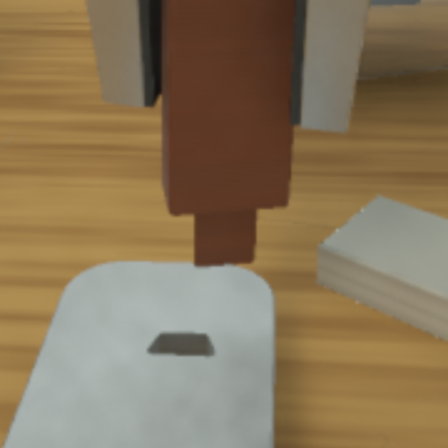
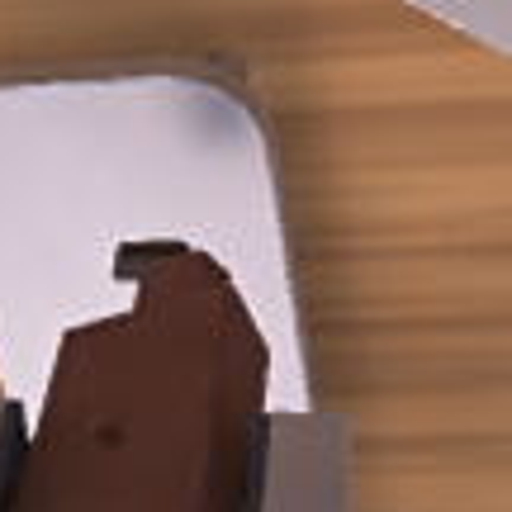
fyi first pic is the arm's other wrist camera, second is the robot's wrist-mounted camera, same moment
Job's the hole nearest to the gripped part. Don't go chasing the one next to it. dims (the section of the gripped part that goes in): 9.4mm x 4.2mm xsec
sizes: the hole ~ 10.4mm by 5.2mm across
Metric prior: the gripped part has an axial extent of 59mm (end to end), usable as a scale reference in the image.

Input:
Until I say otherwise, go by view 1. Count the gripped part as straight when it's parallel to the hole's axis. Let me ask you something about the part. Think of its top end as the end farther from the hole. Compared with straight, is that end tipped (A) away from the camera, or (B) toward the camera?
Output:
B
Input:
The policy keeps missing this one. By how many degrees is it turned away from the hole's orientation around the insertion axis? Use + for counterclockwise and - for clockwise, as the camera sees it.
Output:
15°
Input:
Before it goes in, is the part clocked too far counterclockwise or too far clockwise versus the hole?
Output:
counterclockwise
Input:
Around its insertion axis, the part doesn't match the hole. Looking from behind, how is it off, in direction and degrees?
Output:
Counter-clockwise by 15°
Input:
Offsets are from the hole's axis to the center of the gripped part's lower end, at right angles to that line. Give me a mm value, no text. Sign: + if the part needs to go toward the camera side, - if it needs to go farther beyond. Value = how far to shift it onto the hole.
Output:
5.4
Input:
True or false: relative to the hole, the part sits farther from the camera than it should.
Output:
True
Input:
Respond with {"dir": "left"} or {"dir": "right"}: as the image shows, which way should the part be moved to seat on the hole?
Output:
{"dir": "left"}
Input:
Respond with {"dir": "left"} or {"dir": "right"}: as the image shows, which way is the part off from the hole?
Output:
{"dir": "right"}
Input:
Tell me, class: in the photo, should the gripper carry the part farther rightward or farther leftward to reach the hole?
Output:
It should carry it farther leftward.
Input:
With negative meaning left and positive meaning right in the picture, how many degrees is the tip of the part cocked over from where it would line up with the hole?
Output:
-3°
